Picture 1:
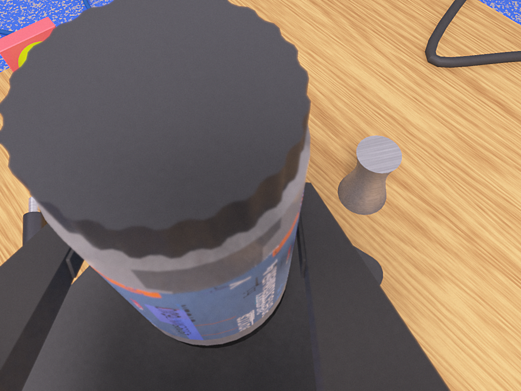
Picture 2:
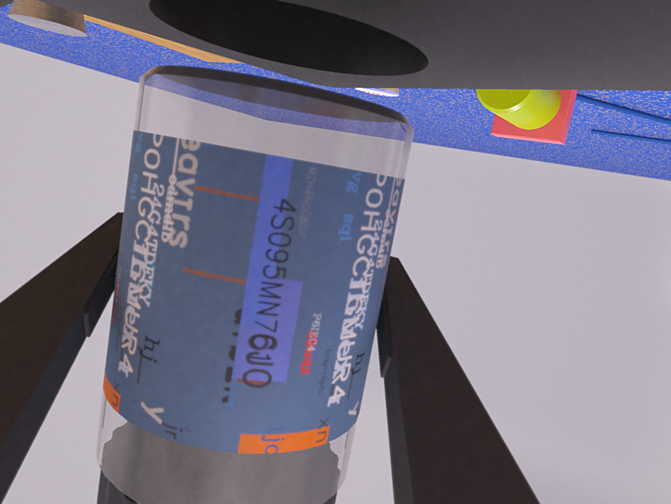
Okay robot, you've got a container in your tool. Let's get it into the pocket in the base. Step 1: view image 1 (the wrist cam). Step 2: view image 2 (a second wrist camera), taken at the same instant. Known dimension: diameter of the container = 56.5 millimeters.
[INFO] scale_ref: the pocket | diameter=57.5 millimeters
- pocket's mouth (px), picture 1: [214, 271]
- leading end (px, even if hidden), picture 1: [211, 265]
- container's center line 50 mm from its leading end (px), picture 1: [192, 202]
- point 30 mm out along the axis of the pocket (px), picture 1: [205, 242]
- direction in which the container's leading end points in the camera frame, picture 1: [0.00, 0.48, 0.88]
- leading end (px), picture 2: [282, 97]
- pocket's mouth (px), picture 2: [292, 42]
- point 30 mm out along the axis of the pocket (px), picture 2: [269, 184]
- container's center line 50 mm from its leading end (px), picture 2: [246, 325]
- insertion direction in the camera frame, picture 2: [0.18, -0.97, -0.15]
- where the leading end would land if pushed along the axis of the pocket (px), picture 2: [292, 40]
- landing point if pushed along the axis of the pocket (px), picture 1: [214, 275]

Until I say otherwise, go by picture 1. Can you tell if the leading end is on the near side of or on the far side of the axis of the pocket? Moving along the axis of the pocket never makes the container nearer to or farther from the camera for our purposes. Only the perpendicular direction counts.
near side

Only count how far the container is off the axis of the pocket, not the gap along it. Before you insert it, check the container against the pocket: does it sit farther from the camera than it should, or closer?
Closer

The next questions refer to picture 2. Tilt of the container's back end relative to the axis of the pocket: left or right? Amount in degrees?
0 degrees
